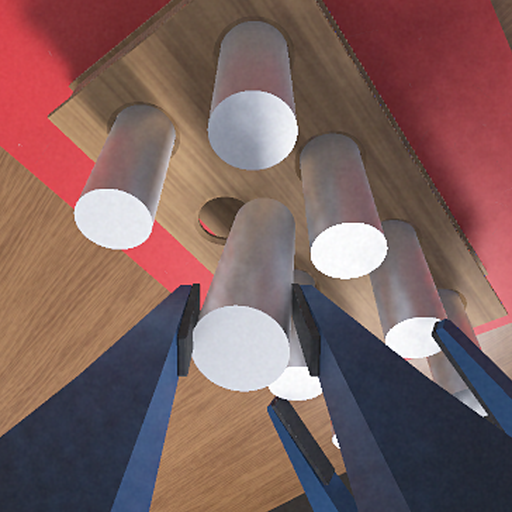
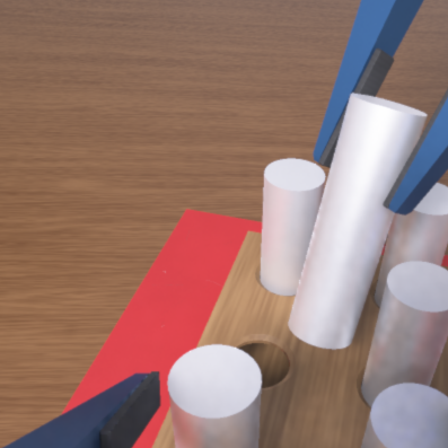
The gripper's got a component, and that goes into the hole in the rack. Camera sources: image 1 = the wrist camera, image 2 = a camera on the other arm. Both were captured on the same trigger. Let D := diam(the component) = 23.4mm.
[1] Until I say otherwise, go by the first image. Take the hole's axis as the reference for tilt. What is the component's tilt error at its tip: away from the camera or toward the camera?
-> The tip is off by 18° away from the camera.
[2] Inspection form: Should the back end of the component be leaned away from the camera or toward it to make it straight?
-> The back end should be leaned 18° away from the camera.
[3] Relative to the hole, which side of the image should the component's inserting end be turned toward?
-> Left
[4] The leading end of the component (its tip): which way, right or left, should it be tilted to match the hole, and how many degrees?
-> Left, 6°
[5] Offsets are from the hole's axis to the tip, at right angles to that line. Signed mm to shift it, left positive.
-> 15.7 mm
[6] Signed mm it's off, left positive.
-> -15.7 mm
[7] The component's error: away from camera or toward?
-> Toward the camera.
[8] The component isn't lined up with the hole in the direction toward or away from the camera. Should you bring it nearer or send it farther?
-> Farther
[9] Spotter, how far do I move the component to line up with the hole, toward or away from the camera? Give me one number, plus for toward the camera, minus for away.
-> -14.5 mm
